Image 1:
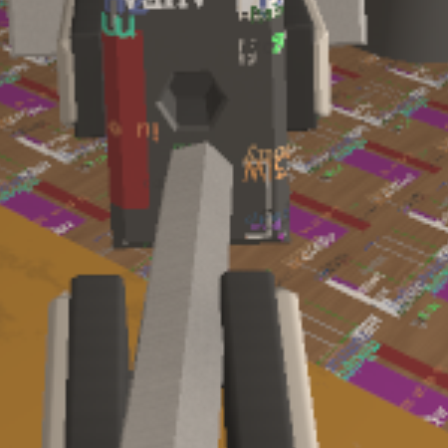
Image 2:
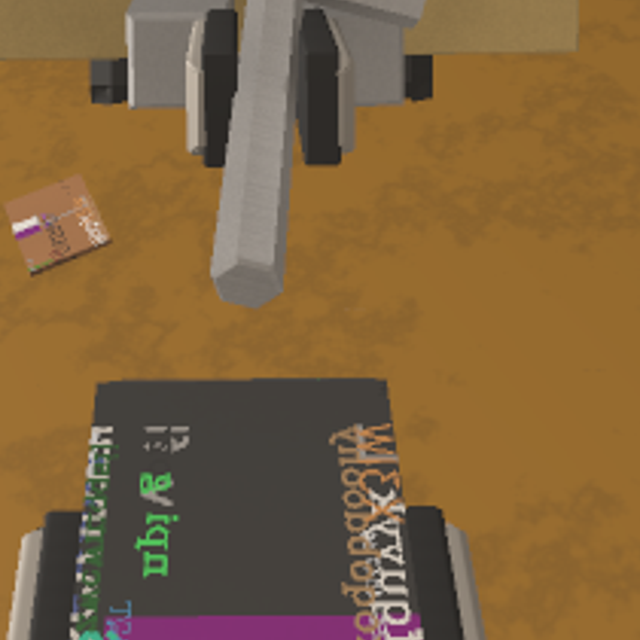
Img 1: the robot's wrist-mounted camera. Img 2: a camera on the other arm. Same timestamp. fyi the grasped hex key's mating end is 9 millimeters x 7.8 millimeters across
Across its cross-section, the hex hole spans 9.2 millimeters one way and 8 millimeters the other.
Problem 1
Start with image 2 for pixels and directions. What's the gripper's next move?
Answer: Tilt the grasped hex key's rear end 5° left and 3° away from the camera, pivoting on its leading end. Roll it 15° clockwise, as seen from its rear end. Move the grasped hex key 2.3 mm away from the camera. Then slide it straight in.
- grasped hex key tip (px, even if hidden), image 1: (199, 173)
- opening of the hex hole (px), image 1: (192, 101)
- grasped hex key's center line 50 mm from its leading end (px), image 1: (170, 424)
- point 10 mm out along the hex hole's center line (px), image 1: (195, 131)
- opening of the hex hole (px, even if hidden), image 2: (249, 496)
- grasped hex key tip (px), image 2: (246, 286)
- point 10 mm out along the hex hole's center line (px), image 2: (247, 415)
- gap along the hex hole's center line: 26.7 mm
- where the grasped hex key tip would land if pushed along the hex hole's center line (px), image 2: (250, 481)
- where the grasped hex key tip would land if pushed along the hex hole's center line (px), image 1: (190, 86)
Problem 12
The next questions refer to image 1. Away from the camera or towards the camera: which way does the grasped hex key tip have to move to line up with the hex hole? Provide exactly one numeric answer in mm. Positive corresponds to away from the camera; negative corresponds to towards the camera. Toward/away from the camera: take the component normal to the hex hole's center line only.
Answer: 2.3
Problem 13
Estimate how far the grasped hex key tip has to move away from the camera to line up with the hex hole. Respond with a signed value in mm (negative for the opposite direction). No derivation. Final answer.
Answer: 2.3
